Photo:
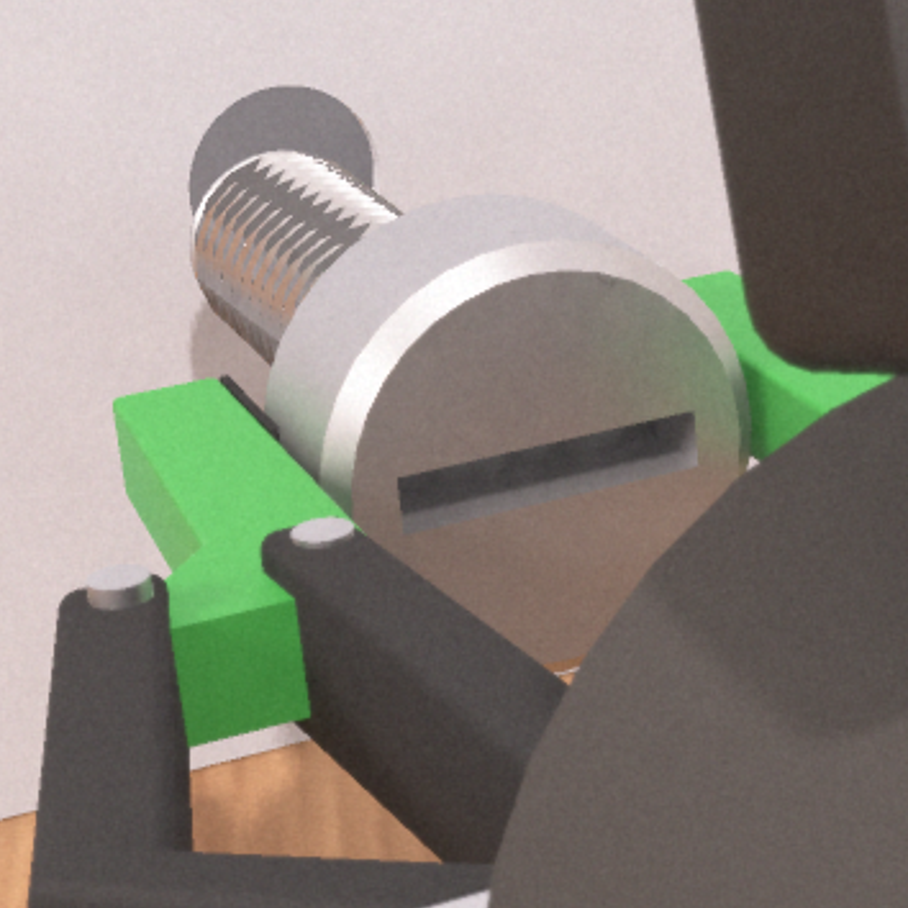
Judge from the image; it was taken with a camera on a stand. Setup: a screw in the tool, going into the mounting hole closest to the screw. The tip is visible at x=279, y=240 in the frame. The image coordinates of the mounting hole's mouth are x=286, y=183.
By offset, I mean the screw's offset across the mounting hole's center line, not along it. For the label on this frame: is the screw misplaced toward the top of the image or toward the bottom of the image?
Bottom
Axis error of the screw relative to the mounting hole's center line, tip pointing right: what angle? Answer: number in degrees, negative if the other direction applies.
0
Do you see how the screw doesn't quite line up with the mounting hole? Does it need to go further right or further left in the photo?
It needs to go further right.
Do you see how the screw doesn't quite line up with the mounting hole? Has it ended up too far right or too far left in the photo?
It's ended up too far left.
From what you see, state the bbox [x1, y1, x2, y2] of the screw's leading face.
[193, 154, 364, 325]
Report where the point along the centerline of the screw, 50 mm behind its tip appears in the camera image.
x=445, y=381
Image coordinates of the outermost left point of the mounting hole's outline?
x=189, y=194
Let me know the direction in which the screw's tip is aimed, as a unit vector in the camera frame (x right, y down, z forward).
[-0.43, -0.33, 0.84]
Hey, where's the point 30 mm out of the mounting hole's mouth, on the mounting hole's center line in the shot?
x=376, y=255
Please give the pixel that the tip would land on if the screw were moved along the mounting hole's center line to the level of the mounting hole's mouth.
x=244, y=210
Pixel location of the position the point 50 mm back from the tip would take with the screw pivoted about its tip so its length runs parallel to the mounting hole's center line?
x=445, y=381
